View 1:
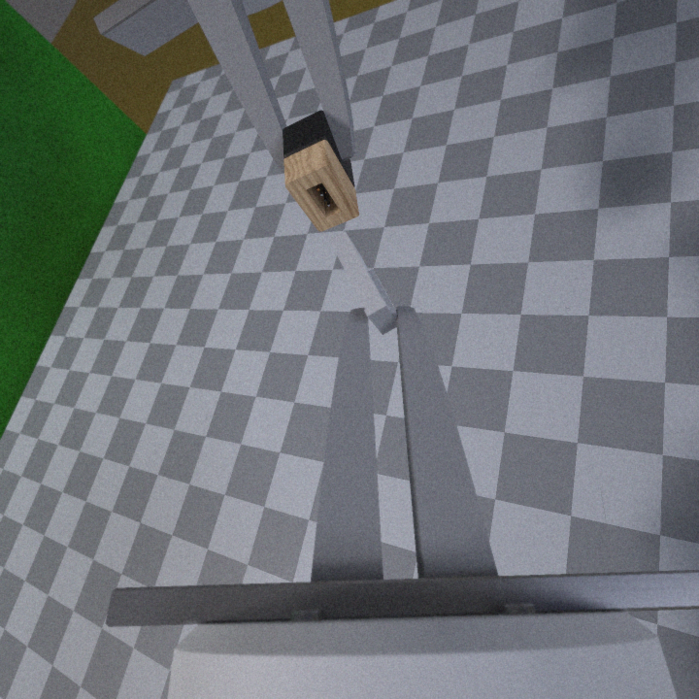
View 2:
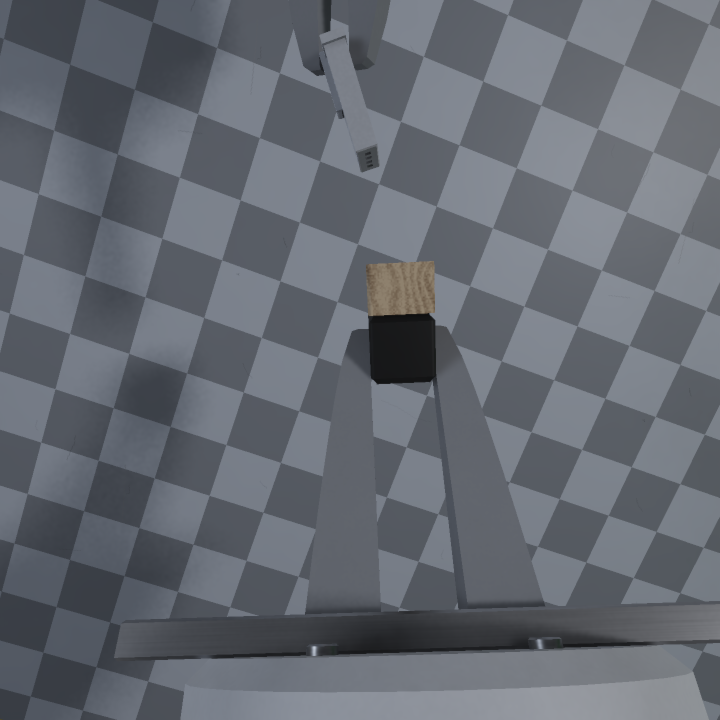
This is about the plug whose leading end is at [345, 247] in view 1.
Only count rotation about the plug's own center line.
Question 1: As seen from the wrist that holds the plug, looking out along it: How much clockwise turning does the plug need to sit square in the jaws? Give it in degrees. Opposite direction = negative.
+19

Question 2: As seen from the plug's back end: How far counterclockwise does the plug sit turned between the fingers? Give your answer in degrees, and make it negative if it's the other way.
+19
